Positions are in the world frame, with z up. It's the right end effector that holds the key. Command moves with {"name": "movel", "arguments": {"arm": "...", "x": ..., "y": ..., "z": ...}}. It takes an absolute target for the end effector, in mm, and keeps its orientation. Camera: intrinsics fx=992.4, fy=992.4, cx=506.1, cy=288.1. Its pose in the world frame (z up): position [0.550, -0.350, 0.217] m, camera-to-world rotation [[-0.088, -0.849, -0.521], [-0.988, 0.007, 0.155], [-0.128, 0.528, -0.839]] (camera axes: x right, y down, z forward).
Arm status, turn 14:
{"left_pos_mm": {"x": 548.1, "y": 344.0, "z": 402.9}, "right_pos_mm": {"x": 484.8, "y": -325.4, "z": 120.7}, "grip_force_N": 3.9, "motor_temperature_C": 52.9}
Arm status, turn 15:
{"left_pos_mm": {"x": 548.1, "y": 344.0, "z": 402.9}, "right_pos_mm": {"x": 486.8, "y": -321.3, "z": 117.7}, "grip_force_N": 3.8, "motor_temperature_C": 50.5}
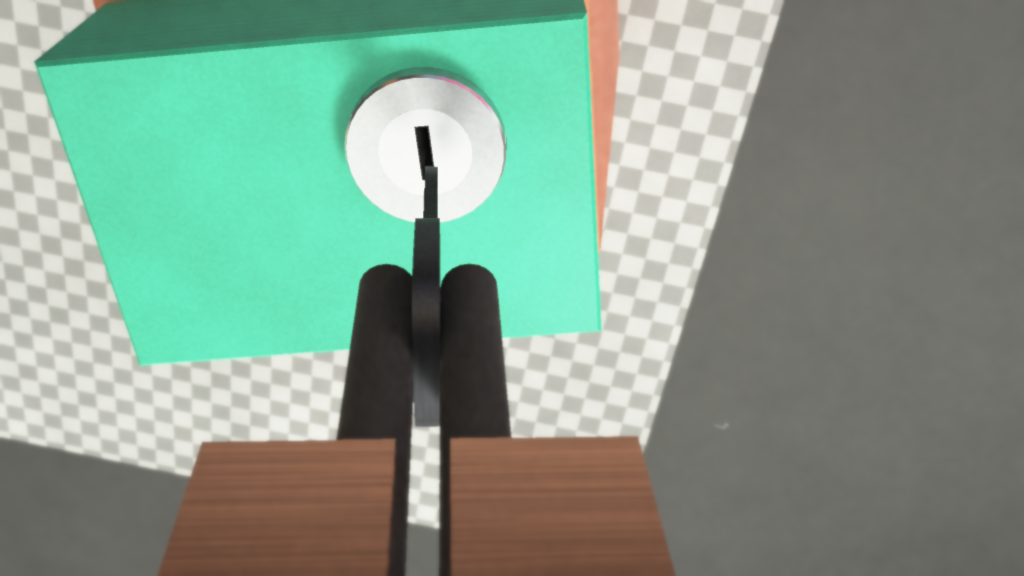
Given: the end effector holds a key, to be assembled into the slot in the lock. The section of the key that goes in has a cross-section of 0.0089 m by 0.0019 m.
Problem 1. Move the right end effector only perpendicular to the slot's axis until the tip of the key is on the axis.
{"name": "movel", "arguments": {"arm": "right", "x": 487.0, "y": -319.9, "z": 117.9}}

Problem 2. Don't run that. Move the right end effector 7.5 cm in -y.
{"name": "movel", "arguments": {"arm": "right", "x": 486.8, "y": -396.3, "z": 117.7}}

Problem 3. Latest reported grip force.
3.8 N
